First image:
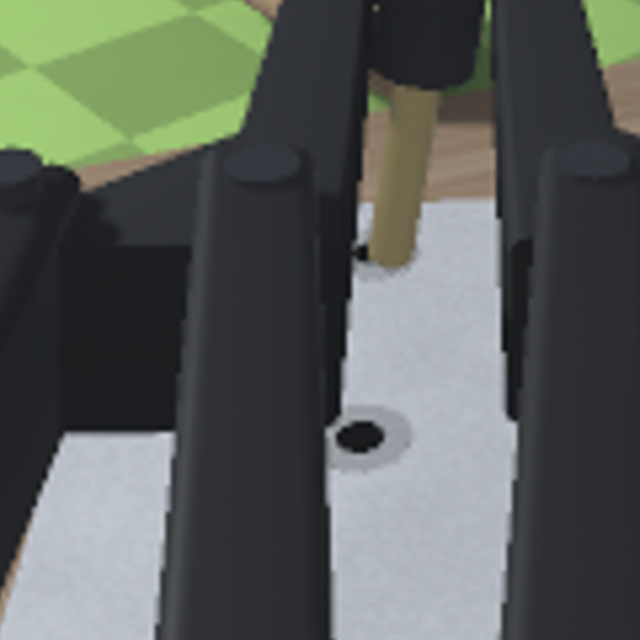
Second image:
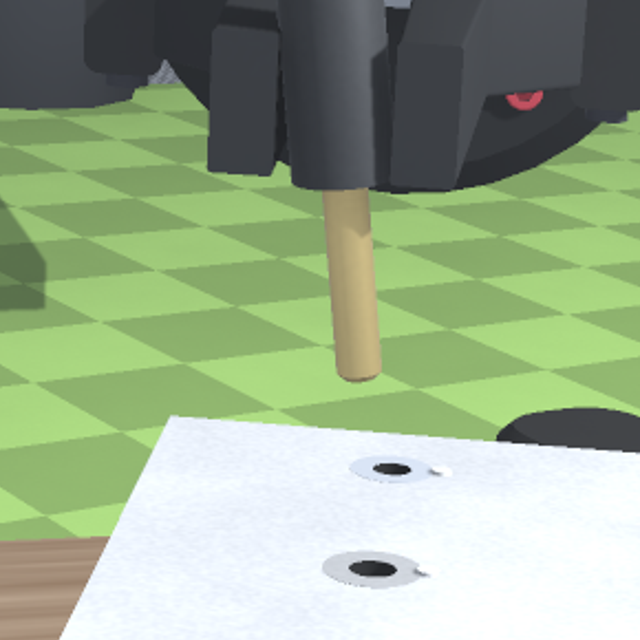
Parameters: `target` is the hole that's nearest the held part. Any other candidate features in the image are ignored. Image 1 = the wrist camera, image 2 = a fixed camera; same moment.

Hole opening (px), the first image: [360, 437]
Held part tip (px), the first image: [389, 260]
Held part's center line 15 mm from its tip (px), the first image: [415, 97]
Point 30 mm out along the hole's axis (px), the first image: [362, 124]
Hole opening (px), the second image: [372, 569]
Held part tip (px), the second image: [359, 377]
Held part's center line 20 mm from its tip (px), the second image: [342, 155]
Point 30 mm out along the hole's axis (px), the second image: [396, 242]
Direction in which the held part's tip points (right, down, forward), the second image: [0.05, 0.96, 0.27]
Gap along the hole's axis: 17.5 mm
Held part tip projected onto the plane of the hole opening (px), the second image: [346, 565]
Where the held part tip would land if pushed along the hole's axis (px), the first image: [387, 439]
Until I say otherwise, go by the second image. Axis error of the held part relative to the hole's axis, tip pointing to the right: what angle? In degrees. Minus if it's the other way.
8
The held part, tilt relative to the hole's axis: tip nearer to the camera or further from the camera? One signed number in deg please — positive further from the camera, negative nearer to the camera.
2
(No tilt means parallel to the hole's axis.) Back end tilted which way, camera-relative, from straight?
Toward the camera.
